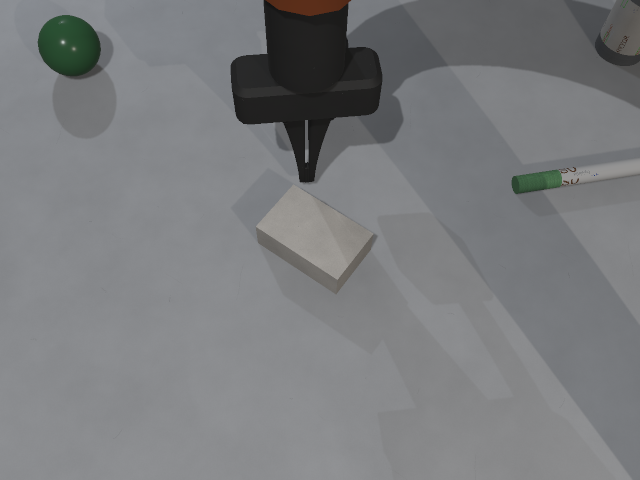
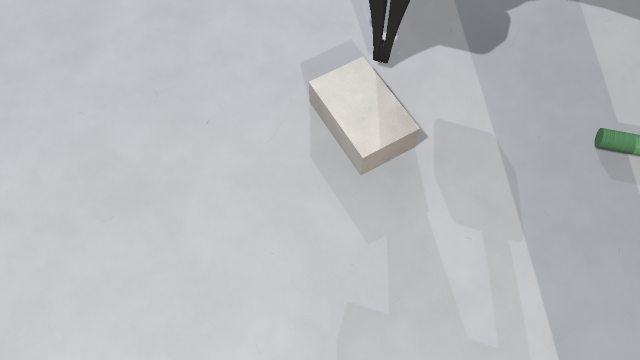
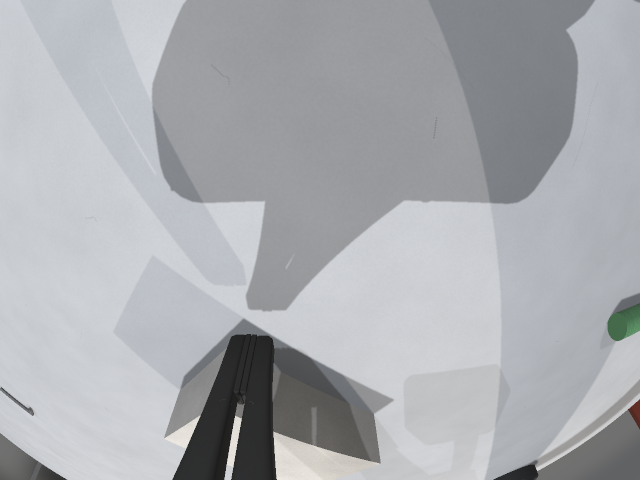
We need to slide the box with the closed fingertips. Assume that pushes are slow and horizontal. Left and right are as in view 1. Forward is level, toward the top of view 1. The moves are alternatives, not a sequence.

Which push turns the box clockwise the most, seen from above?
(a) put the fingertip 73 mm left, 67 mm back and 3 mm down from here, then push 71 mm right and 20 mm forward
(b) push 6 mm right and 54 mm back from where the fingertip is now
(a)

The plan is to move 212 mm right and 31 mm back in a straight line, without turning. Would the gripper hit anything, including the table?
No

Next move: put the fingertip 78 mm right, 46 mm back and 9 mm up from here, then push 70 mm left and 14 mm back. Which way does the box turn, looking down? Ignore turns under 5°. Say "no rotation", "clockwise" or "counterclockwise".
clockwise
